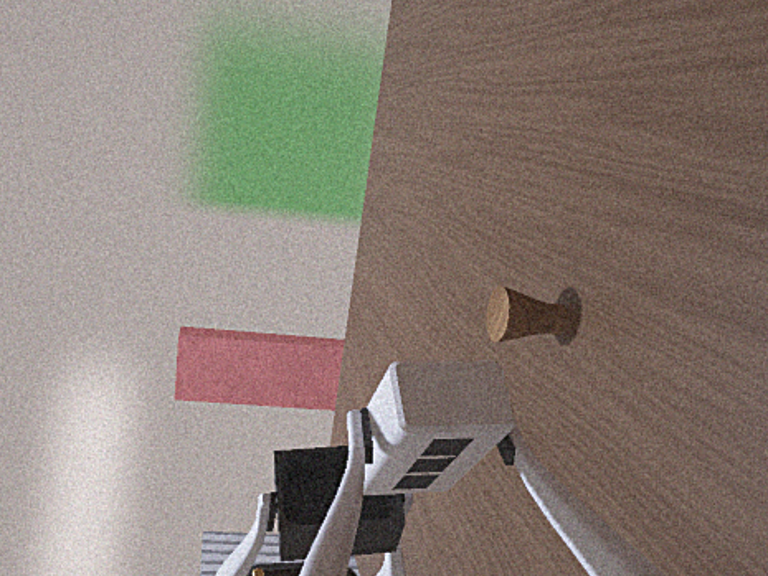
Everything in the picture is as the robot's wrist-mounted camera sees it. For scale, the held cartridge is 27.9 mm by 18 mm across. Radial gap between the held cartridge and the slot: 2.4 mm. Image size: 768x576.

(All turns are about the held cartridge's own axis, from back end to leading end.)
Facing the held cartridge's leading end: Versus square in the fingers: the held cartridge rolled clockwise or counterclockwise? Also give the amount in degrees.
6° clockwise
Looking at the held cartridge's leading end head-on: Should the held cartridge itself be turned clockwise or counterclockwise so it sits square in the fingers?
counterclockwise
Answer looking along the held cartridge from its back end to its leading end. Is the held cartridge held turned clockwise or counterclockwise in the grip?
counterclockwise
